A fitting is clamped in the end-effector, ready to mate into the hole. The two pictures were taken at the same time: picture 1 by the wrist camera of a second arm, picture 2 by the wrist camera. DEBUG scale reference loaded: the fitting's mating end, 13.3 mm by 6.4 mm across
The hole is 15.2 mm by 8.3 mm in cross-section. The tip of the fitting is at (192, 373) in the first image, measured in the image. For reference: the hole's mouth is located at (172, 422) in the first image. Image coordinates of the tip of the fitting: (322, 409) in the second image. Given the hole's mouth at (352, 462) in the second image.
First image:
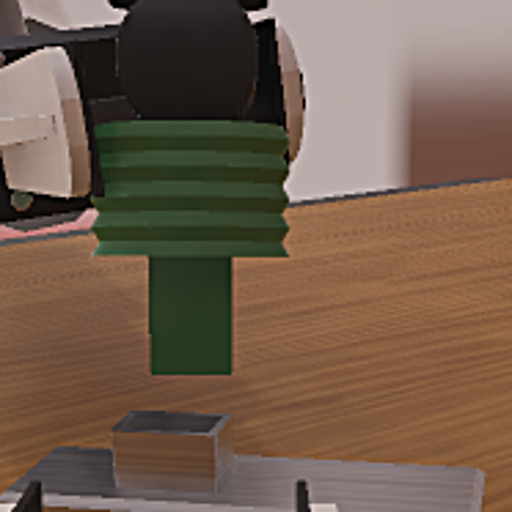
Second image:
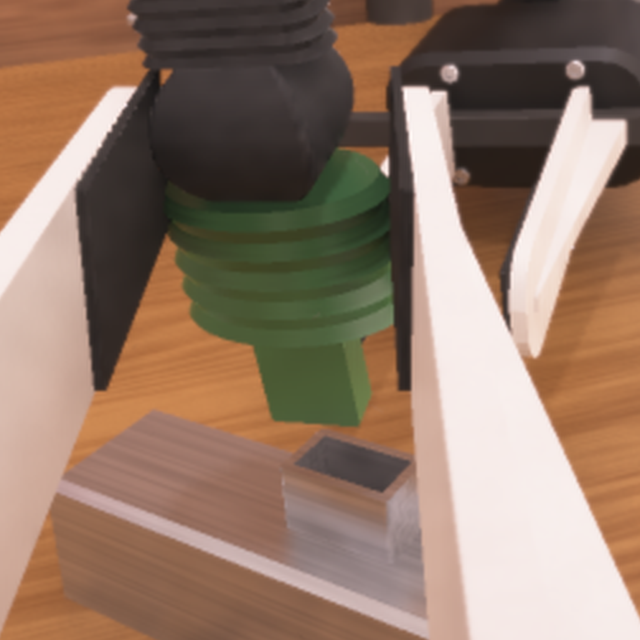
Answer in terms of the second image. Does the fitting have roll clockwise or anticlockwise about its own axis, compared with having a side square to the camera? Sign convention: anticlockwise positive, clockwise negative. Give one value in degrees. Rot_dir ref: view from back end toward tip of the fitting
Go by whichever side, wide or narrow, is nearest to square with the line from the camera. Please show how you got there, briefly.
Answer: Across its tip, its midline runs from (281, 406) to (364, 412)
Square to the camera, that would run from (279, 420) to (365, 398)
So it's rolled about 26° clockwise
So: -26
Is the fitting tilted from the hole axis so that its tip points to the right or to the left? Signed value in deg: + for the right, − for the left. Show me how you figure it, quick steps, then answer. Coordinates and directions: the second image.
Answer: Tip at (322, 409)
50 mm back along its center line: (250, 97)
If it were straight, that would be at (292, 71)
The difference has a component of 41.7 px to the left
At about 7.85 px/mm, that's 41.7 / 7.85 = 5.3 mm
Its back end leans asin(5.3 / 50) = 6° that way, so its tip points to the right
So: 6
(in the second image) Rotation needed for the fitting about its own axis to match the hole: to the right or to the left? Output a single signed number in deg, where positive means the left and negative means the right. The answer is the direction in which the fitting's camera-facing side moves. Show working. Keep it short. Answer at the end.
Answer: Across its tip, its midline runs from (281, 406) to (364, 412)
Matched to the hole, that would run from (286, 399) to (359, 420)
So it's rolled about 15° to the right
So: 15
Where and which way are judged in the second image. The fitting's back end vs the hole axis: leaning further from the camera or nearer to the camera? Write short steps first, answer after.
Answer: If it were straight, the fitting would be seen about 59° from end-on
It's seen about 50° from end-on
Its back end leans 59 - 50 = 9° nearer to the camera, so its tip points further from the camera
So: Nearer
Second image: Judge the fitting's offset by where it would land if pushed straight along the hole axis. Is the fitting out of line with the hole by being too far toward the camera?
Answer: No
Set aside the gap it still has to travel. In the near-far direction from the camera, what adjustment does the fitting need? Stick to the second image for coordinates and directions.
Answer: Move it nearer the camera.
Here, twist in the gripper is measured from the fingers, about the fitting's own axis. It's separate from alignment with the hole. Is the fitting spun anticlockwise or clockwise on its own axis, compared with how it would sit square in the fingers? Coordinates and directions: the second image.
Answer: Clockwise
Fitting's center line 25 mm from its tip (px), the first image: (190, 216)
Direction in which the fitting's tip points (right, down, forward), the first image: [0.00, 0.97, 0.23]
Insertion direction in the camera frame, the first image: [0.04, 0.91, 0.40]
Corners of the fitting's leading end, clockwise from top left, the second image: (288, 392), (370, 397), (358, 427), (274, 421)
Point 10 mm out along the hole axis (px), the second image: (347, 401)
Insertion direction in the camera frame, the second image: [0.07, 0.96, 0.26]
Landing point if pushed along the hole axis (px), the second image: (327, 460)
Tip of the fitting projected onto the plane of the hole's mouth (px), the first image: (195, 421)
